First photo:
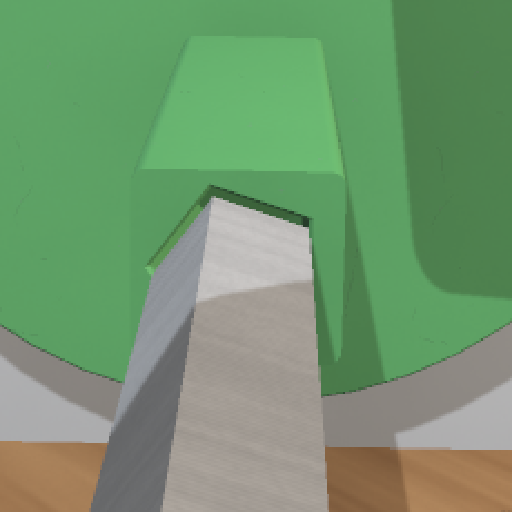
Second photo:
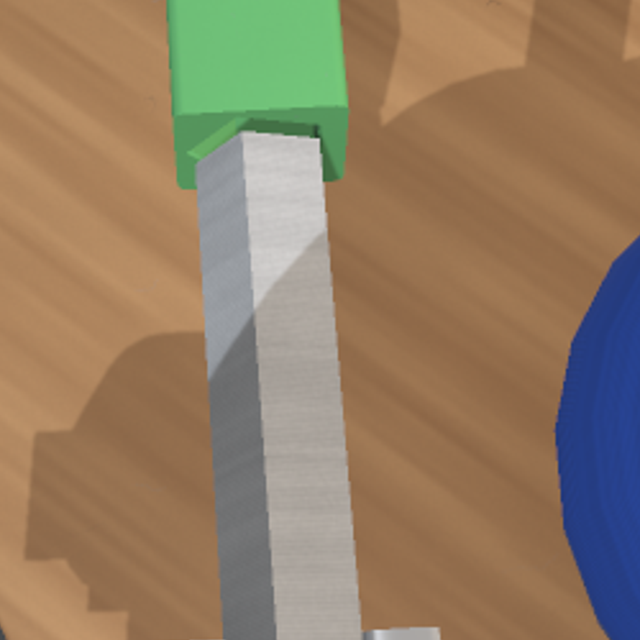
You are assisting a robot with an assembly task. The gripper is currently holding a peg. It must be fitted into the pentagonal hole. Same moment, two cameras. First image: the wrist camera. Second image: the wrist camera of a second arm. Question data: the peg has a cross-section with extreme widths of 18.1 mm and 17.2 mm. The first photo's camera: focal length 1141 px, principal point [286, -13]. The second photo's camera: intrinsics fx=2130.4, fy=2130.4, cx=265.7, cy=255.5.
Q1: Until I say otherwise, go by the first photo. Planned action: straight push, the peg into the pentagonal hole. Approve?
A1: Yes. It's lined up and straight, so slide it straight in.
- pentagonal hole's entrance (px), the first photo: [236, 268]
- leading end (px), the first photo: [238, 275]
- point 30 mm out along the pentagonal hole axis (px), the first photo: [224, 410]
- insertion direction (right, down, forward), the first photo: [-0.01, -0.17, 0.99]
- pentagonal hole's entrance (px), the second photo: [260, 149]
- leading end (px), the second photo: [263, 160]
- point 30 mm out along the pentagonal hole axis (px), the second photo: [275, 347]
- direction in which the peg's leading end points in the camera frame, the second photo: [-0.07, -0.91, 0.41]
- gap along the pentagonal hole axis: 1.8 mm
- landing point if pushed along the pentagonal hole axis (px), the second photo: [262, 148]
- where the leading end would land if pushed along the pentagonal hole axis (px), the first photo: [239, 268]
